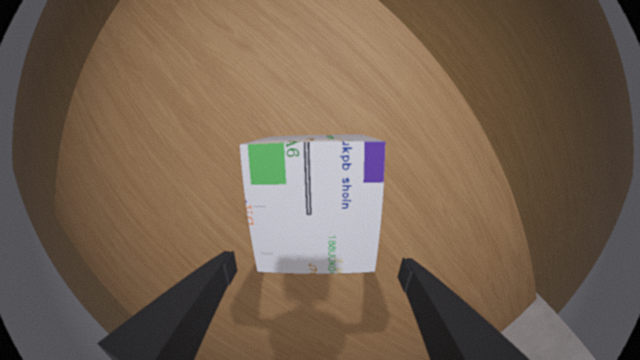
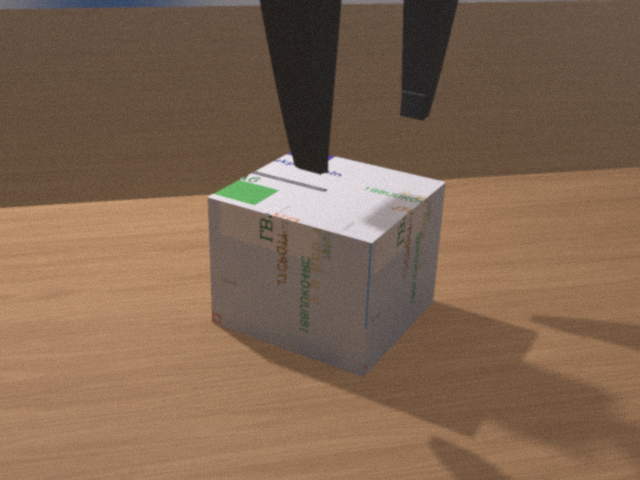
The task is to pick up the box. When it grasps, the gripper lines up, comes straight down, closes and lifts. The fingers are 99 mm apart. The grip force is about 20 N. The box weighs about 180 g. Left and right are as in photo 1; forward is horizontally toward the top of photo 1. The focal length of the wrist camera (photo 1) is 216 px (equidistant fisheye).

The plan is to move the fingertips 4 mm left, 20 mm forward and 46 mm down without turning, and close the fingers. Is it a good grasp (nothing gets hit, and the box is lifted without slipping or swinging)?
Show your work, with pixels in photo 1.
Open fingertips: (249, 203) and (380, 208)
Their height above the table: 63 mm
Way in: clear.
The fingers overlap it by 15 mm from their tips.
Width at the pads: 92 mm
Once gripped, the pads press on it head-on.
Weight: about 180 g
Center of mass: (315, 196), 1 mm horizontally from the middle of where it's gripped
The pads can hold that.
Answer: Yes.
